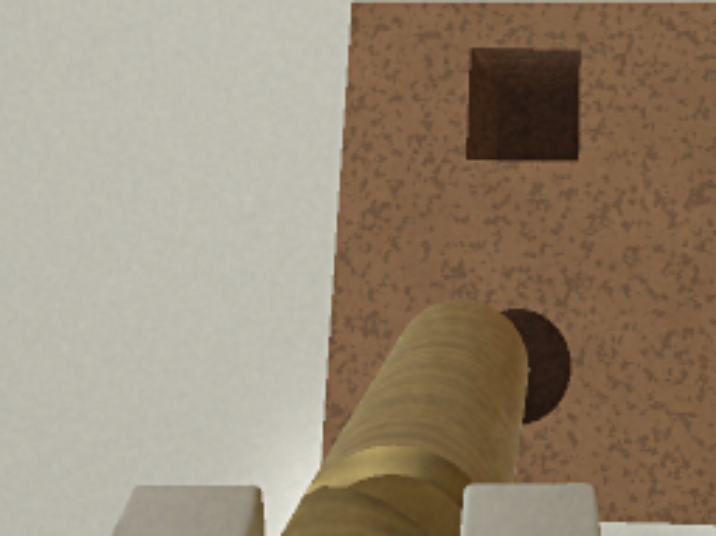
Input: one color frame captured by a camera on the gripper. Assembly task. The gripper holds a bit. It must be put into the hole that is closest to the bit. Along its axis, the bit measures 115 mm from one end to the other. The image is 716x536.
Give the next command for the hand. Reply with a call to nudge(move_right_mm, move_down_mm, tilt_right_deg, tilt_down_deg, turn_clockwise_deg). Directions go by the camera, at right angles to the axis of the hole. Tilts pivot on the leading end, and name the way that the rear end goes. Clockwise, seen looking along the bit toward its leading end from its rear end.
nudge(0.0, -0.2, -4, -11, 0)
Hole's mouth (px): (516, 366)
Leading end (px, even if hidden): (461, 367)
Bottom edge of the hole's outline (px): (515, 425)
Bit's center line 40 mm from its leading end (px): (413, 502)
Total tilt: 12°
